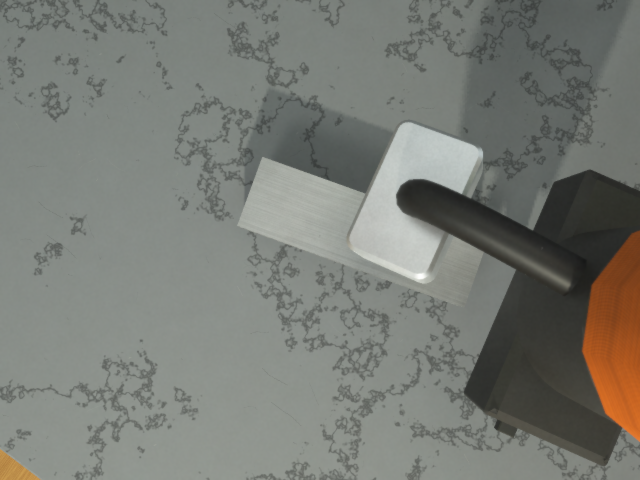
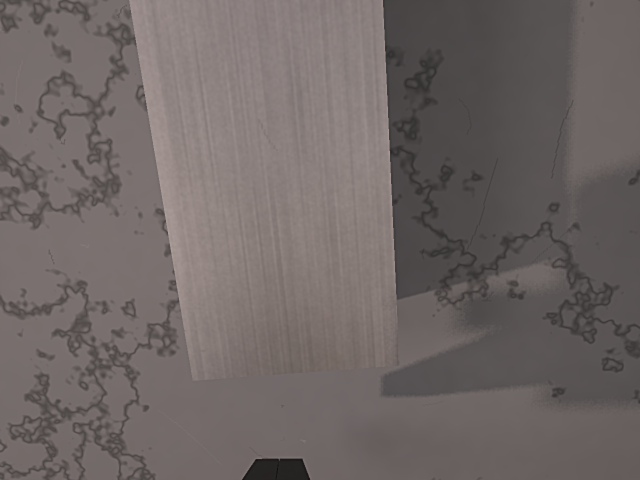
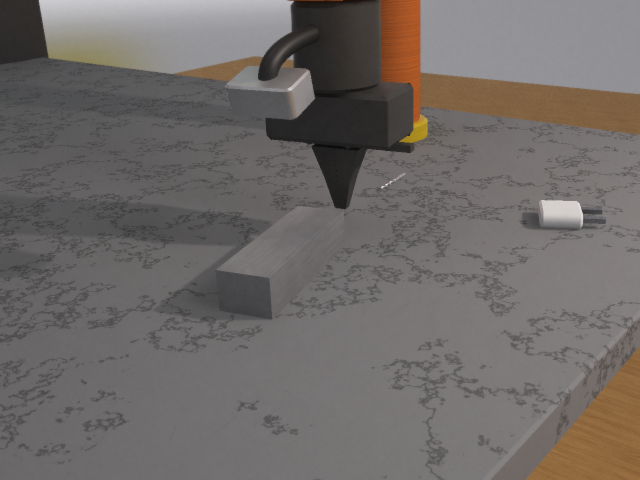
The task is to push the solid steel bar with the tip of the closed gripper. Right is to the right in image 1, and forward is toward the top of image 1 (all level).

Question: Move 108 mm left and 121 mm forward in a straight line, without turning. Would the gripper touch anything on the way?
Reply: Yes.
